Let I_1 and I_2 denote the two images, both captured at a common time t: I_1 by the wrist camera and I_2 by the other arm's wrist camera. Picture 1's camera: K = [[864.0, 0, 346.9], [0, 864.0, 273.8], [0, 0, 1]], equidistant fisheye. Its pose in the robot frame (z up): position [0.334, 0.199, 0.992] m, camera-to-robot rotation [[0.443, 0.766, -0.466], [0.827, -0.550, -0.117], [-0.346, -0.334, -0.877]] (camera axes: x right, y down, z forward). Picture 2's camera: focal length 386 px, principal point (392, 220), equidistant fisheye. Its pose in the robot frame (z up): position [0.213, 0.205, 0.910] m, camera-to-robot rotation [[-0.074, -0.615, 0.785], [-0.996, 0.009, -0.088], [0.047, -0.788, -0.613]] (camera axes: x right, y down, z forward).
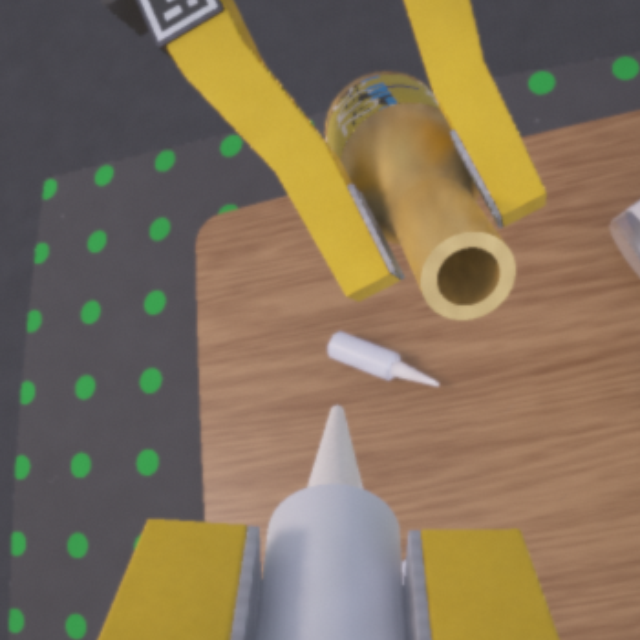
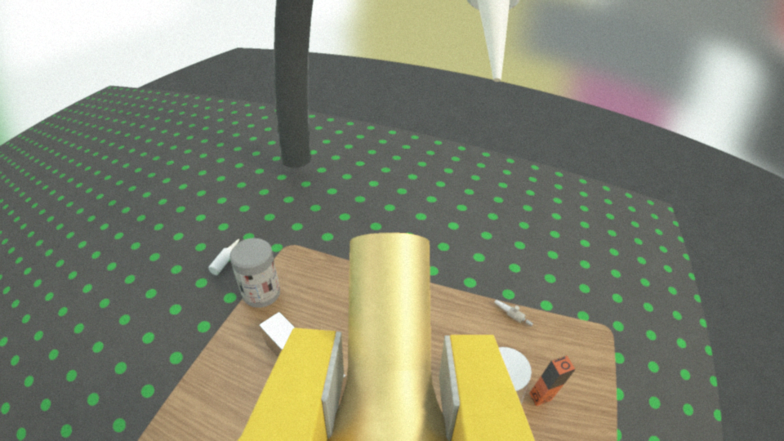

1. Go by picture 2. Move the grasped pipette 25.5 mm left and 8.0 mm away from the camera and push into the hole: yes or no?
No. Tilt the grasped pipette's rear end 6 degrees left and 6 degrees away from the camera, pivoting on its leading end. Then make that move, and slide it straight in.
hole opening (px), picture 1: (468, 276)
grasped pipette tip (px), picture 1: (337, 410)
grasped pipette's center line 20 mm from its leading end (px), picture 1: (334, 502)
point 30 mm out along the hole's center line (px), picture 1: (520, 371)
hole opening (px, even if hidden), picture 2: (389, 242)
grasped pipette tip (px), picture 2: (497, 79)
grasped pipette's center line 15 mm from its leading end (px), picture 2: (495, 28)
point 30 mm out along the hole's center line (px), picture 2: (390, 120)
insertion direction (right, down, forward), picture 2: [0.00, 0.96, -0.28]
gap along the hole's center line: 34.4 mm
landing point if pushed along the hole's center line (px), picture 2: (515, 228)
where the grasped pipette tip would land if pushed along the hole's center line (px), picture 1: (313, 291)
